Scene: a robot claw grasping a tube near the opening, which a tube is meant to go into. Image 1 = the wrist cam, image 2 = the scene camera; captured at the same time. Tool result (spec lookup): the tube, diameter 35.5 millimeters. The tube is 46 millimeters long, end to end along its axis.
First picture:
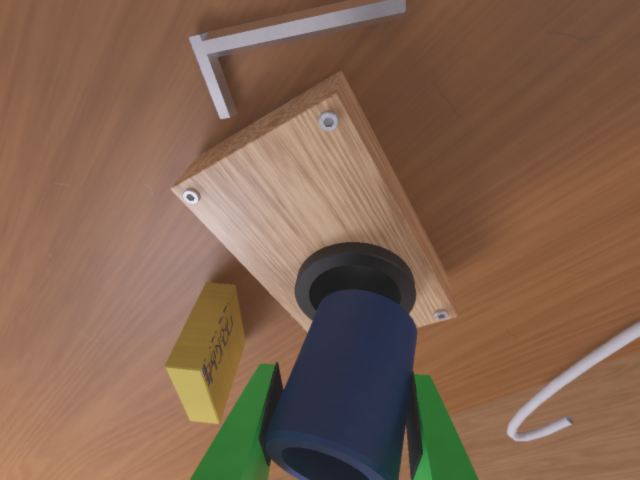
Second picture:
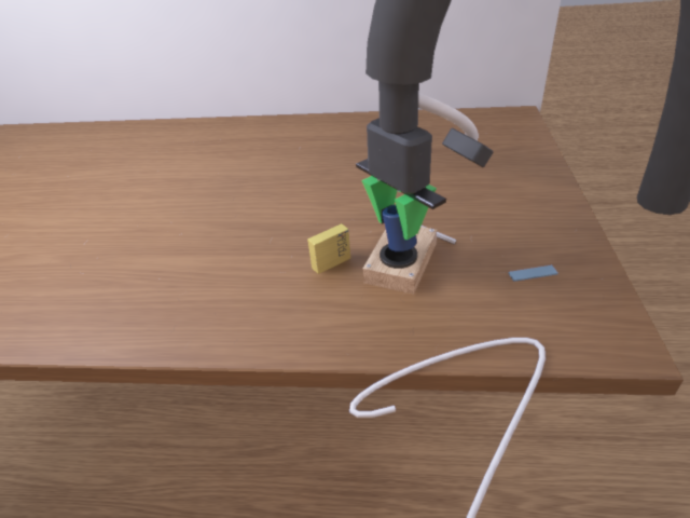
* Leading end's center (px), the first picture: [365, 325]
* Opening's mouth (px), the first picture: [354, 298]
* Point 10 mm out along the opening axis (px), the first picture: [353, 319]
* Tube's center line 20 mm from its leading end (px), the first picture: [351, 377]
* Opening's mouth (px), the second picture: [398, 252]
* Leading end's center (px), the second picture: [402, 243]
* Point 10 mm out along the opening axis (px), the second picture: [398, 246]
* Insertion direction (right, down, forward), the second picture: [0.07, 0.77, 0.63]
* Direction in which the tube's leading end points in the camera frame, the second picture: [0.20, 0.85, 0.48]
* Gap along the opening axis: 15.0 mm
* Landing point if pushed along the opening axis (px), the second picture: [402, 253]
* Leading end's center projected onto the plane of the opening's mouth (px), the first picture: [365, 293]

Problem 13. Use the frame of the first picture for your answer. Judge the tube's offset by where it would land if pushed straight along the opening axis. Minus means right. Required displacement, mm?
4.3 mm

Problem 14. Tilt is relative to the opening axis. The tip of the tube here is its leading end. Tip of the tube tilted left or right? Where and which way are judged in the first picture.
Right

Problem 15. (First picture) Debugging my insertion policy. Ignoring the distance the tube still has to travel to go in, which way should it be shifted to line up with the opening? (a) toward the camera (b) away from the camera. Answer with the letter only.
b

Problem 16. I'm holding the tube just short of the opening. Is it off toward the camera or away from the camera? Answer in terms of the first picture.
It's off toward the camera.
